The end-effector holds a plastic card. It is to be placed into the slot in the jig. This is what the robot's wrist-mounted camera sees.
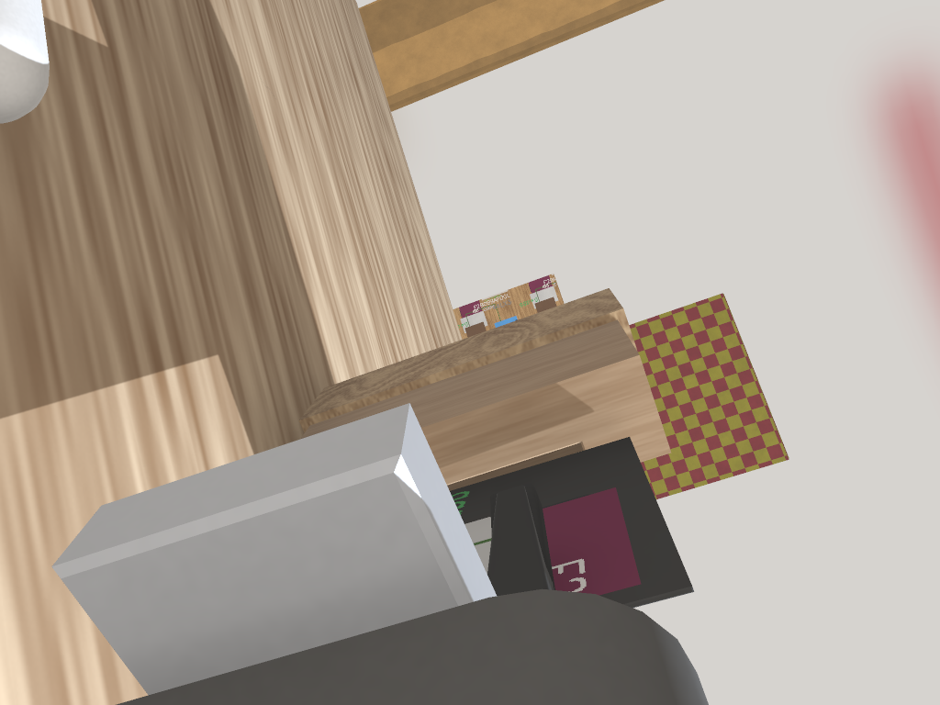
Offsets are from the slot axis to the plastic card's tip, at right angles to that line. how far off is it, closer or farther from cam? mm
closer, 4.3 mm
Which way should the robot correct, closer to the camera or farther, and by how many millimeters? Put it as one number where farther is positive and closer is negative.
+4.3 mm
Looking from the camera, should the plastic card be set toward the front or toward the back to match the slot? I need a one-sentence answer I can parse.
It should be set toward the back.
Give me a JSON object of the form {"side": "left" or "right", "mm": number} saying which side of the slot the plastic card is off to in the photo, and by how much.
{"side": "right", "mm": 12.5}
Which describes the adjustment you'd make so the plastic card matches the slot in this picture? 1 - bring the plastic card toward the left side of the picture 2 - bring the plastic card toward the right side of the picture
1
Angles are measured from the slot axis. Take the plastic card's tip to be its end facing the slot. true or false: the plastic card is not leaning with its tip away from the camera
false
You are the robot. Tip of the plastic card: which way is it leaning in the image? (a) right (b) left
a
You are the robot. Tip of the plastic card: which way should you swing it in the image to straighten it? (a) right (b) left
b
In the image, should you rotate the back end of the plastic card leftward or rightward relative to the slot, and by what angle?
Rightward, 4°
